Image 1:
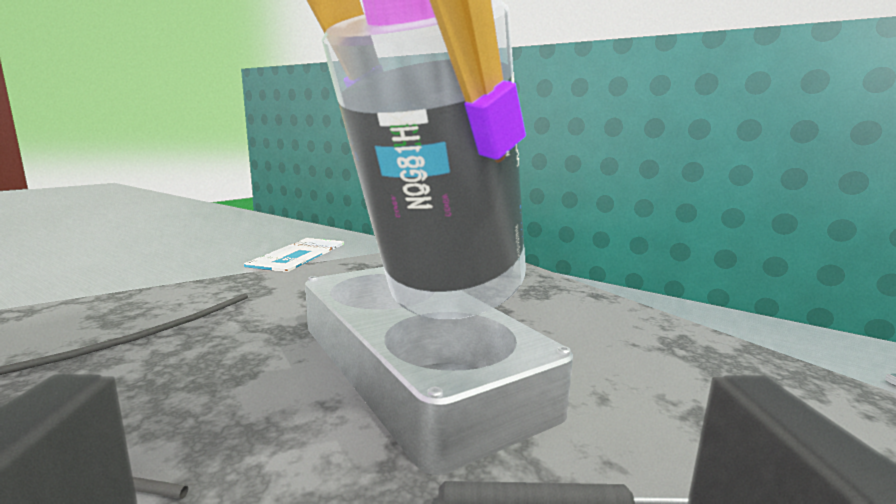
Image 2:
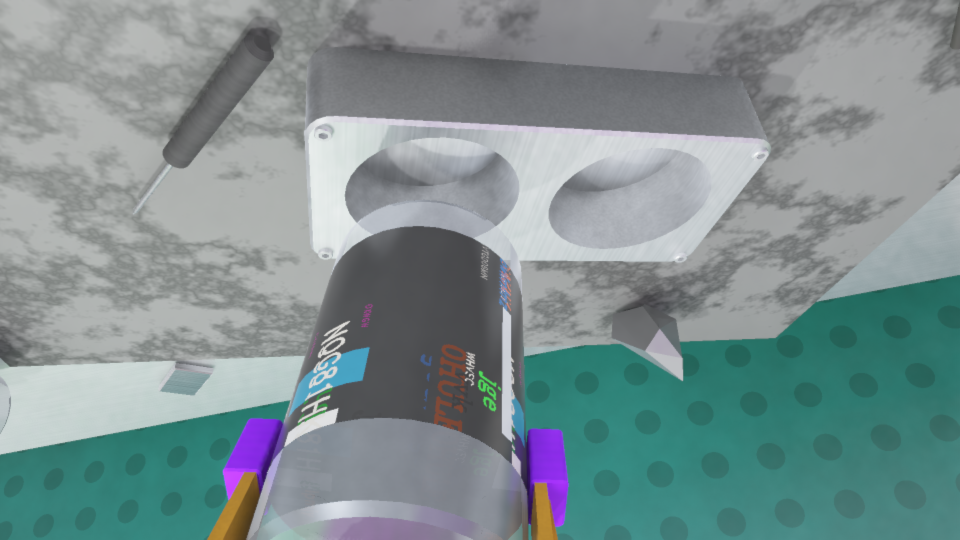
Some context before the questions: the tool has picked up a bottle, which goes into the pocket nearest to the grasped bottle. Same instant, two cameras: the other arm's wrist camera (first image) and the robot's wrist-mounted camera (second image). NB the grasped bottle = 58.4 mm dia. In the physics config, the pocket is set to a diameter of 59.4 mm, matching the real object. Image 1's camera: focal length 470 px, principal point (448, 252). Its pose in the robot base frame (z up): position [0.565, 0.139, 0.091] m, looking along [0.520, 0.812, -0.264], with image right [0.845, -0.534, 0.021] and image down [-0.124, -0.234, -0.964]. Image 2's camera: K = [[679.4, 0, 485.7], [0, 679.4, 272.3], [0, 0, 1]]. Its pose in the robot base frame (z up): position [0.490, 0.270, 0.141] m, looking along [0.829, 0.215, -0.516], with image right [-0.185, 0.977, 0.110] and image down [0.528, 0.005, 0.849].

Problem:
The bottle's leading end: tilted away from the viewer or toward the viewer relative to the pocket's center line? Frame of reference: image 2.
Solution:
away

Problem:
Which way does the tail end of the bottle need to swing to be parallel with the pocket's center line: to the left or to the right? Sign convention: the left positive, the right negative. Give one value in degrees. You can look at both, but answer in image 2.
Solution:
-8

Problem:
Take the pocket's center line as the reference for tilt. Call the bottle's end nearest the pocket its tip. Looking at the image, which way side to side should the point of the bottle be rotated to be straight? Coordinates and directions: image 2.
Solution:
Left
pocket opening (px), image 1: (450, 337)
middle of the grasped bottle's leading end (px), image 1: (457, 275)
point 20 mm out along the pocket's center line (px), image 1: (451, 295)
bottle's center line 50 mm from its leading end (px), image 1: (439, 168)
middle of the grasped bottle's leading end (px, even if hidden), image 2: (429, 273)
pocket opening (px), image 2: (433, 197)
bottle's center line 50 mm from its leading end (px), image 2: (412, 394)
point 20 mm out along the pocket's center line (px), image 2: (437, 246)
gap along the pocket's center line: 30.2 mm
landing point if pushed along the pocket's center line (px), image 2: (423, 198)
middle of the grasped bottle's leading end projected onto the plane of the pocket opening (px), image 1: (455, 339)
